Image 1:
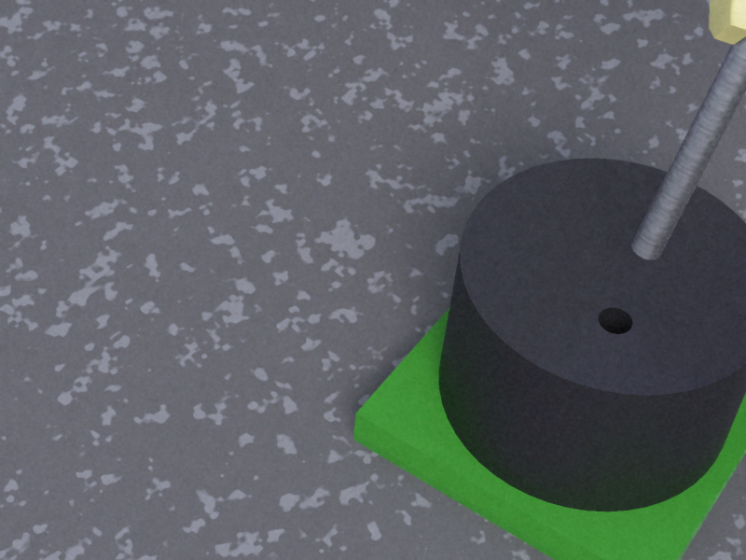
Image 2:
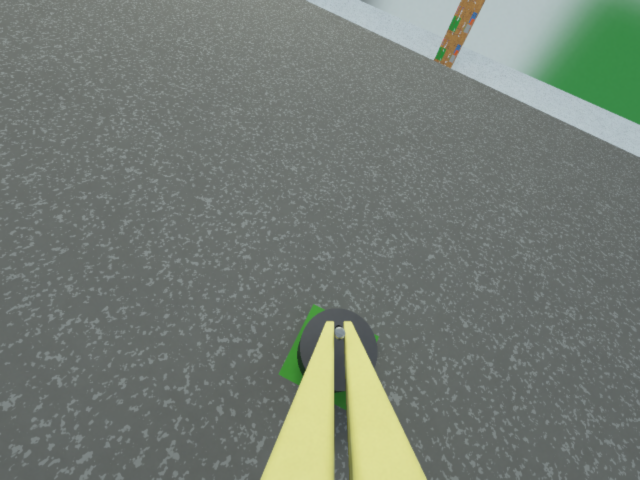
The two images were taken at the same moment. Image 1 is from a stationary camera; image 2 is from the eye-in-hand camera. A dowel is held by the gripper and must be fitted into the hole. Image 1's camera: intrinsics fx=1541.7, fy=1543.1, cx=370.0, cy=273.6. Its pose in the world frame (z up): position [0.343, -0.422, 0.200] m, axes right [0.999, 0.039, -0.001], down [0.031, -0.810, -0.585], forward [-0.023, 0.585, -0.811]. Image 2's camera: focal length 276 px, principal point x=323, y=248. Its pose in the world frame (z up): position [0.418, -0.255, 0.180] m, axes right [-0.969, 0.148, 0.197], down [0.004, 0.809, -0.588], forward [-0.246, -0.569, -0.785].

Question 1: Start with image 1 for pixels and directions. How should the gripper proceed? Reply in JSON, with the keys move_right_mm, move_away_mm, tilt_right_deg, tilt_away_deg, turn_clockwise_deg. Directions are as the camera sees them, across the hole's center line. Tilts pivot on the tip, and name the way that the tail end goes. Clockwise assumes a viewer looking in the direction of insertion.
{"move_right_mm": -1.0, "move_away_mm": -6.2, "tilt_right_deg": -9, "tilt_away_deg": -12, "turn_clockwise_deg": 0}
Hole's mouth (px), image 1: x=615, y=320
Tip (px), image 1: x=644, y=252
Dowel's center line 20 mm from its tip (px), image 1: x=707, y=130
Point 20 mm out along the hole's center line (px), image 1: x=647, y=214
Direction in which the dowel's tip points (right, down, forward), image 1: [-0.28, 0.75, 0.60]
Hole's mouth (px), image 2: x=338, y=329
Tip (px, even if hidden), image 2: x=338, y=336
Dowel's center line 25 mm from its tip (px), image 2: x=338, y=335
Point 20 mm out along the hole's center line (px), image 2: x=346, y=319
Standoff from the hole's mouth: 7.5 mm
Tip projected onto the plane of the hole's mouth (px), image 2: x=335, y=339
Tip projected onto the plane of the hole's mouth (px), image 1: x=632, y=290
